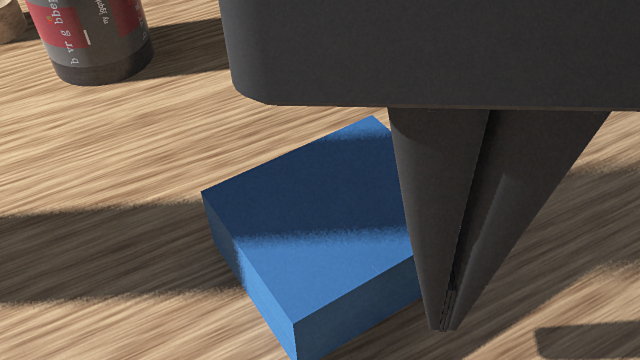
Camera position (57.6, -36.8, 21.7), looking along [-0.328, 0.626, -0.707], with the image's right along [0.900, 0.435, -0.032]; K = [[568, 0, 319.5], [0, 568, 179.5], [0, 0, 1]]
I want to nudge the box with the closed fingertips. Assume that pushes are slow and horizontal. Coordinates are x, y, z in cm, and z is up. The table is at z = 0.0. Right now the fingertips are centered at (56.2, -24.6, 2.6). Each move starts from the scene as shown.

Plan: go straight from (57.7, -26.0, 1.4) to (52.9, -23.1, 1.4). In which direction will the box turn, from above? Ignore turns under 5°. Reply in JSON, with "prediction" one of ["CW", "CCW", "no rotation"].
{"prediction": "no rotation"}

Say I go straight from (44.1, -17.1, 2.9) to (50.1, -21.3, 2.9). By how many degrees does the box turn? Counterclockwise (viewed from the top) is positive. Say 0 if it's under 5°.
0

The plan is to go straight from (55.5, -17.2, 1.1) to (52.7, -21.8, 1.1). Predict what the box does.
It slides, and turns clockwise by about 20° (seen from above).

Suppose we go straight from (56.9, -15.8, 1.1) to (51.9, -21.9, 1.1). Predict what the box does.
It slides, and turns clockwise by about 15° (seen from above).

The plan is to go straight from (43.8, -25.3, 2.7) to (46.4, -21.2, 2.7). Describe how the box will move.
It slides, and turns clockwise by about 25° (seen from above).

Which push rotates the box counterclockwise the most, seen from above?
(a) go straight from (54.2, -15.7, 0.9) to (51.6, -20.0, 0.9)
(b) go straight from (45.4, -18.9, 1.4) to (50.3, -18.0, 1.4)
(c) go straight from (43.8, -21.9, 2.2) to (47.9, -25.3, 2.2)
(c)

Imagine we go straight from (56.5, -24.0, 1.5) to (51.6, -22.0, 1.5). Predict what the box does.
It slides along with almost no turn.

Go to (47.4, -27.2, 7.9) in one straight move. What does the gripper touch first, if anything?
Nothing

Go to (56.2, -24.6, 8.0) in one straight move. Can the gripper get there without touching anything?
Yes

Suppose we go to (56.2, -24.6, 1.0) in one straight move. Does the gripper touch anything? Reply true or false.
false
